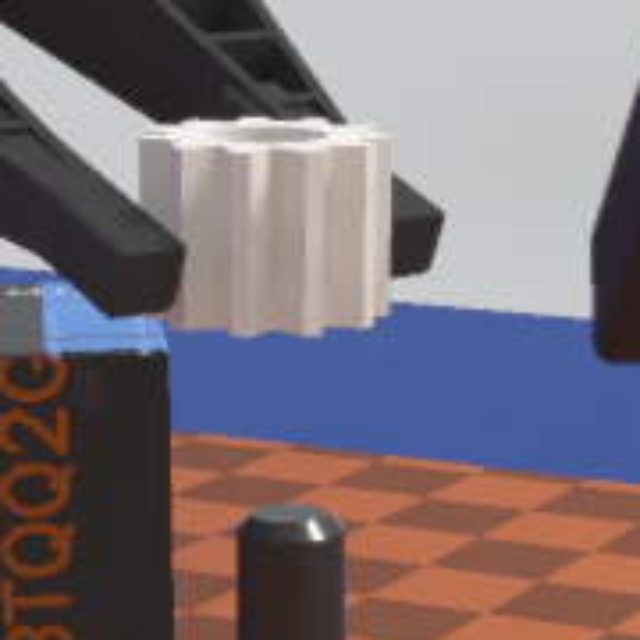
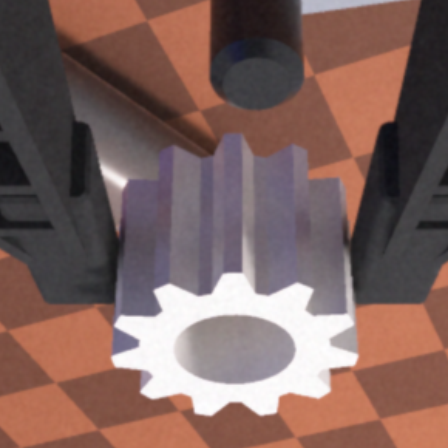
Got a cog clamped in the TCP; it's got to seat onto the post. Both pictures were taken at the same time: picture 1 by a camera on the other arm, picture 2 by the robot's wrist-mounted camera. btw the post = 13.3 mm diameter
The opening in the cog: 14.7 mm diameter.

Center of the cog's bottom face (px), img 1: [263, 311]
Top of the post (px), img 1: [290, 513]
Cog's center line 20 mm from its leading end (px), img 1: [265, 142]
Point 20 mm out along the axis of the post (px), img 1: [289, 350]
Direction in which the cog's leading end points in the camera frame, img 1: [-0.01, 0.96, 0.29]
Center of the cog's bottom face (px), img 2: [234, 215]
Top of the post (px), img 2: [257, 84]
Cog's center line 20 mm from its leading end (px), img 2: [234, 344]
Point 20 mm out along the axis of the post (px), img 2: [258, 191]
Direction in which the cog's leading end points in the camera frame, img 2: [0.00, -0.84, 0.54]
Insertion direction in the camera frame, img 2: [0.00, -0.83, 0.56]
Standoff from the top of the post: 24.9 mm
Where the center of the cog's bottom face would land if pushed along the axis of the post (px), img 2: [234, 80]
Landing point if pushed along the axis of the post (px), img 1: [266, 516]
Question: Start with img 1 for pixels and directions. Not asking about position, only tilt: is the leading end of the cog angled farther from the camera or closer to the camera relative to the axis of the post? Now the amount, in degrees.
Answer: Farther, 1 deg
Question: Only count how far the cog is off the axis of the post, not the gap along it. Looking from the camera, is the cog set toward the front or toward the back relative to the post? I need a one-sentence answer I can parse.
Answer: It is set toward the front.
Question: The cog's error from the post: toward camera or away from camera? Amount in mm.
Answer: Toward camera, 1.3 mm.
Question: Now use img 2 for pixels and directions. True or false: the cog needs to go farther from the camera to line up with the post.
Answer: True
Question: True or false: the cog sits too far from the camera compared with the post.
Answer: False
